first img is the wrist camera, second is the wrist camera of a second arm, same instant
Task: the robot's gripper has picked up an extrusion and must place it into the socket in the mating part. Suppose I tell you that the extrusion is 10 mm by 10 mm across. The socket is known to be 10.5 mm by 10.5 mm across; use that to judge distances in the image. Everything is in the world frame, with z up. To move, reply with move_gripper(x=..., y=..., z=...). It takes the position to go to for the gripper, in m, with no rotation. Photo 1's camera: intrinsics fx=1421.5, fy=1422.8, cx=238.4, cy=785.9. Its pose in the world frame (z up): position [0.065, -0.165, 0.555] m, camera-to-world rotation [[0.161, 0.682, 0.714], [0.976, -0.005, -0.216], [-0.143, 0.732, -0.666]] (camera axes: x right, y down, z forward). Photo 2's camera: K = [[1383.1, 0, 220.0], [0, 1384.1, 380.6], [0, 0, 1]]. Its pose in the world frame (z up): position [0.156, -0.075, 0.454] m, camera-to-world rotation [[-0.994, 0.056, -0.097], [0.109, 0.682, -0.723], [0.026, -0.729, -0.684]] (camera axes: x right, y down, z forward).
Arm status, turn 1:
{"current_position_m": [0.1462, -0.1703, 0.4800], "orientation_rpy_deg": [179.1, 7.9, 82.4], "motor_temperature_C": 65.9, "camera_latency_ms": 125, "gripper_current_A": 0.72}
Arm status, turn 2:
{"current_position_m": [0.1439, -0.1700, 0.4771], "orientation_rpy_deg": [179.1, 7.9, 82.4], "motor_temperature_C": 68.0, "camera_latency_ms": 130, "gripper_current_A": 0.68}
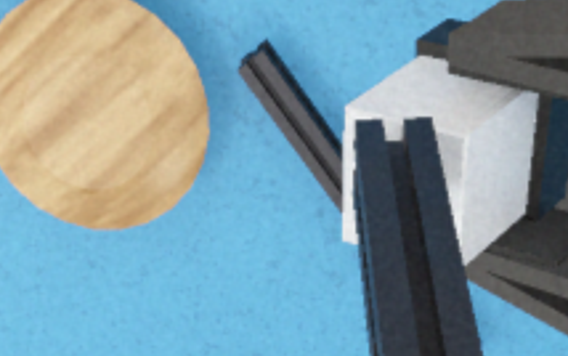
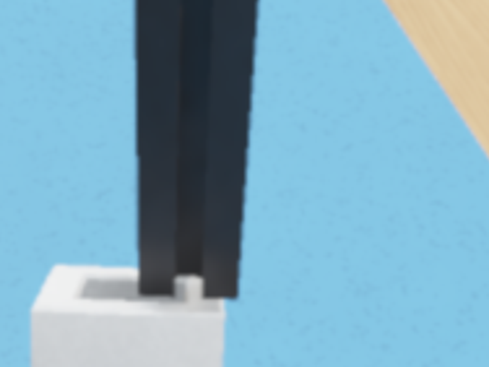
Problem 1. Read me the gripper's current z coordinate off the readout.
0.4771 m
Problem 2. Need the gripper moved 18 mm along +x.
move_gripper(x=0.1619, y=-0.1700, z=0.4771)
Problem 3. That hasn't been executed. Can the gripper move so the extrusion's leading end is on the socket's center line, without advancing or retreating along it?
move_gripper(x=0.1495, y=-0.1707, z=0.4772)
